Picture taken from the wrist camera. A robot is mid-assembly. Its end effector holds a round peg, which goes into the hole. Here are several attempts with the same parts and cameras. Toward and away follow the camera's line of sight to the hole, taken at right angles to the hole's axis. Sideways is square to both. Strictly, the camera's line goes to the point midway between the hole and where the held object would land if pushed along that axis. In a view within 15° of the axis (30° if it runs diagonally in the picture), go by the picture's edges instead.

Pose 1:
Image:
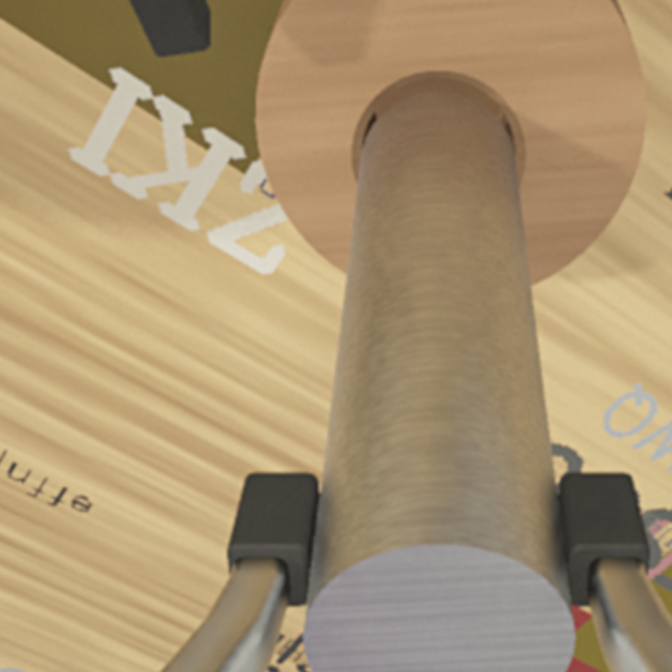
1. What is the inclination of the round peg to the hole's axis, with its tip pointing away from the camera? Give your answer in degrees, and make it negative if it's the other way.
0

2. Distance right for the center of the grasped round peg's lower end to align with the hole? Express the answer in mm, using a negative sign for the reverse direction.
0.1

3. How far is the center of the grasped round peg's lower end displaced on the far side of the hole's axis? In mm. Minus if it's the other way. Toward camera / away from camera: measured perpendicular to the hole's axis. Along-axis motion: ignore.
0.0
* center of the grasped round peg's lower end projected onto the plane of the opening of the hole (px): [438, 158]
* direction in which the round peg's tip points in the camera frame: [0.00, -0.66, 0.76]

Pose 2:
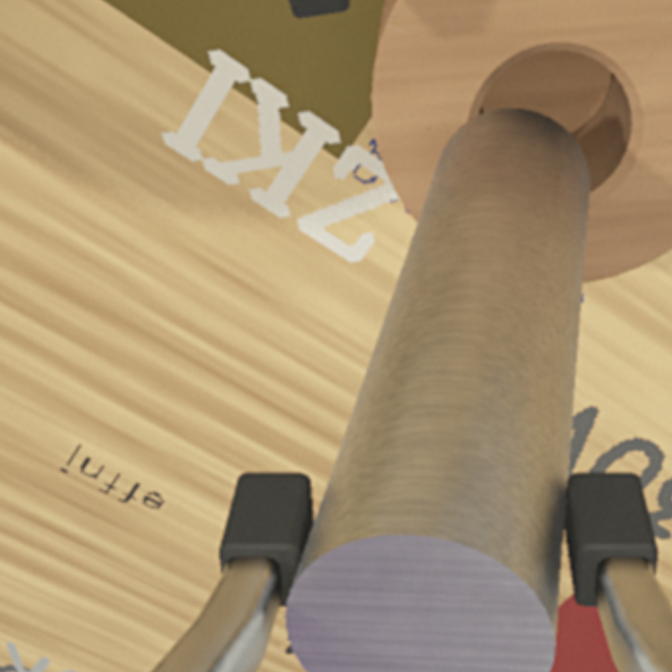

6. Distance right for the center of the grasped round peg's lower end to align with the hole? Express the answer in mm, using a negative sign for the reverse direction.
9.7

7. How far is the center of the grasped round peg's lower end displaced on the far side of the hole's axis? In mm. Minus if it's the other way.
6.1
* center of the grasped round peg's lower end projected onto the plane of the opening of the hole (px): [510, 173]
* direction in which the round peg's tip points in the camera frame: [0.13, -0.63, 0.77]

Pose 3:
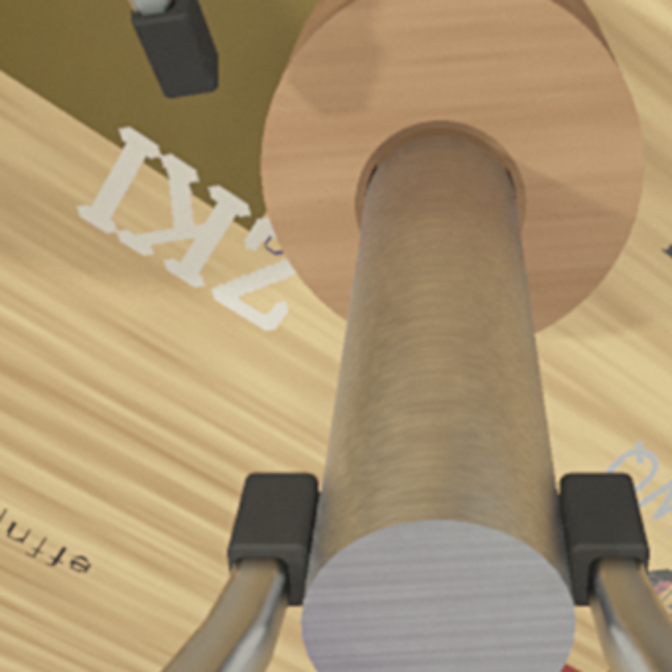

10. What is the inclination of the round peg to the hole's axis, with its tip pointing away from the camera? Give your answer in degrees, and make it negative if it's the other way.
0

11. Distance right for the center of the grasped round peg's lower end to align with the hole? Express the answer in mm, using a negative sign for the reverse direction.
0.0

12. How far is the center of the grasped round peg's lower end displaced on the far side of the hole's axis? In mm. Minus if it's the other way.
0.0
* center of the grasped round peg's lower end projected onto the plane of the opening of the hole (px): [440, 207]
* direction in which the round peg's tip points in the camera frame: [0.00, -0.59, 0.81]

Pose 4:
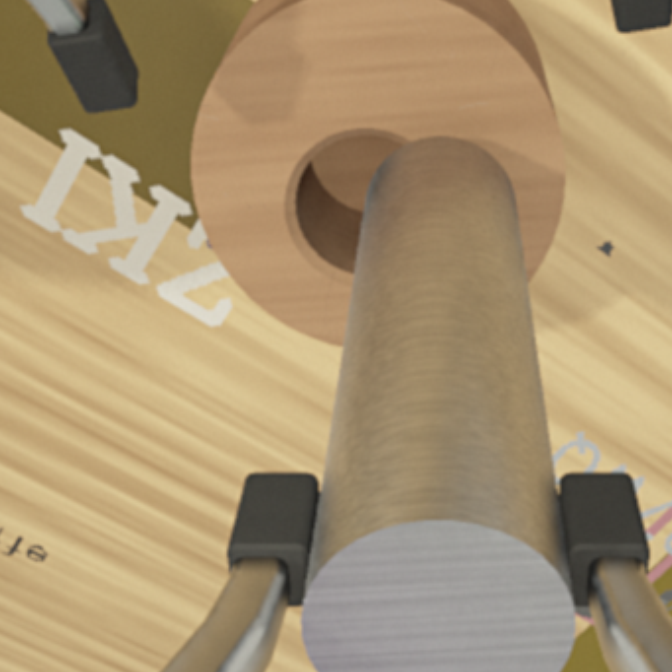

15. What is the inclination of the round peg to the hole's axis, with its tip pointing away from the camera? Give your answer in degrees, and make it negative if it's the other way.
1

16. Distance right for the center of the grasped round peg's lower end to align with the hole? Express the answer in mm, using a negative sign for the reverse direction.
-14.6

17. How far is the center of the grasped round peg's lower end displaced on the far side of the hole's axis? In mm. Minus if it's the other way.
-4.1
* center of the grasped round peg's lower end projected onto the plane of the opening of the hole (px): [440, 197]
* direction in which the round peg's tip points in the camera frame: [0.00, -0.59, 0.81]

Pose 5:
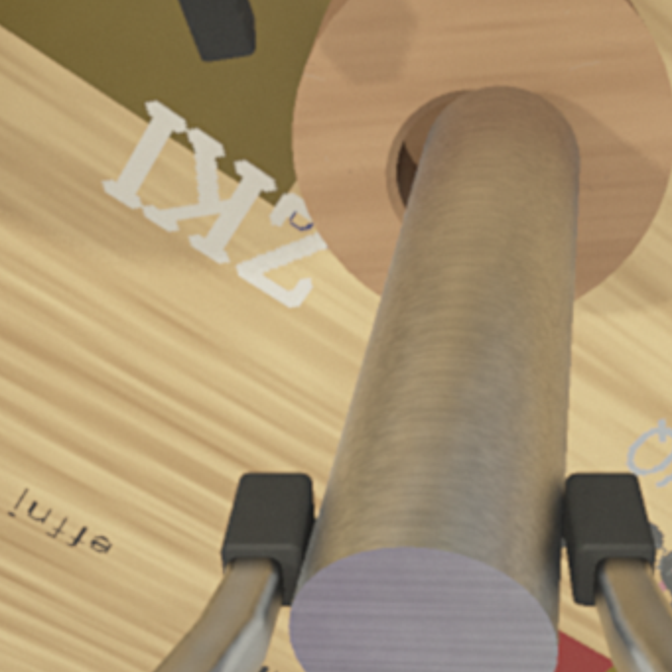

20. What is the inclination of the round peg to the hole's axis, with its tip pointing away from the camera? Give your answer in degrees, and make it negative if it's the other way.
-5

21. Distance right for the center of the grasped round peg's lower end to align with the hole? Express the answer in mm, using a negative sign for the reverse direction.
-6.1

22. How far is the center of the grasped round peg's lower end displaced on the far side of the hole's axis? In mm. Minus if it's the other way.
-4.5
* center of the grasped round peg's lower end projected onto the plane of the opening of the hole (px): [499, 152]
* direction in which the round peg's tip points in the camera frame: [0.11, -0.66, 0.74]

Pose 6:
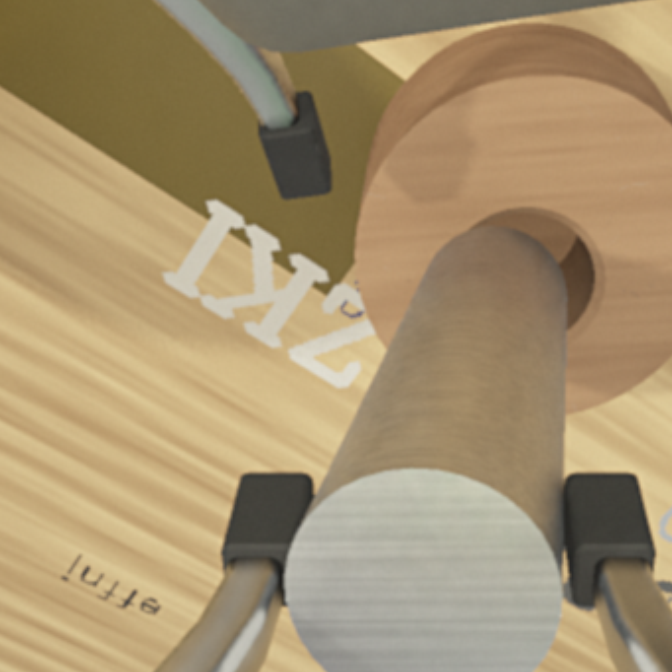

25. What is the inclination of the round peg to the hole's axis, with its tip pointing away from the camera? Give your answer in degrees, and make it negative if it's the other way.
11

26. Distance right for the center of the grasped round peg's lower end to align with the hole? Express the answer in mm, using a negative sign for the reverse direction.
6.6
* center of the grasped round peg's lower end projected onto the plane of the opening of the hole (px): [492, 286]
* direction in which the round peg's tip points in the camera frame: [0.10, -0.43, 0.90]

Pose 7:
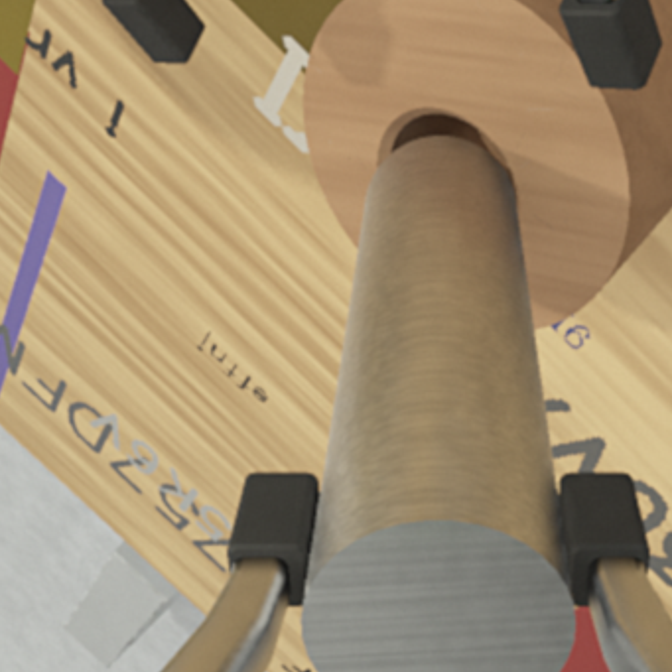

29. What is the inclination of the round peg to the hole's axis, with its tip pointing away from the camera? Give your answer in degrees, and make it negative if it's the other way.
30

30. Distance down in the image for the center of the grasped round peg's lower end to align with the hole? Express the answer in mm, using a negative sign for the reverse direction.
-2.5

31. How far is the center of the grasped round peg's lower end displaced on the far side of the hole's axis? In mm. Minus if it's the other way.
-2.6
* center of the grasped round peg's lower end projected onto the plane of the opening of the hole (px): [462, 193]
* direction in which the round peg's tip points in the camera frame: [0.00, -0.59, 0.81]

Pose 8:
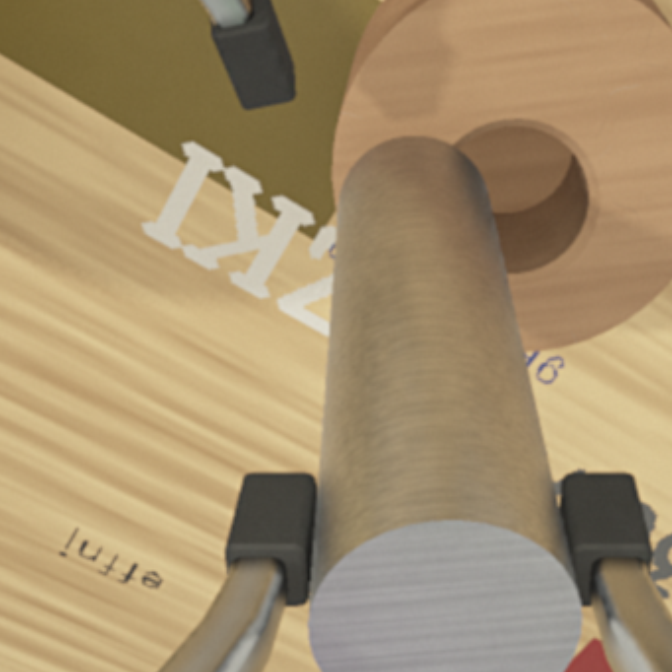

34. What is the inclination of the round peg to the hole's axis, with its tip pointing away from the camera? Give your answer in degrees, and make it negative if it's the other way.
0

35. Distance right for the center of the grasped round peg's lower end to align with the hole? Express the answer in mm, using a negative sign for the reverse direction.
19.8
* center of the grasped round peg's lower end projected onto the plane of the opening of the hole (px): [414, 210]
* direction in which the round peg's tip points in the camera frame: [-0.05, -0.59, 0.81]
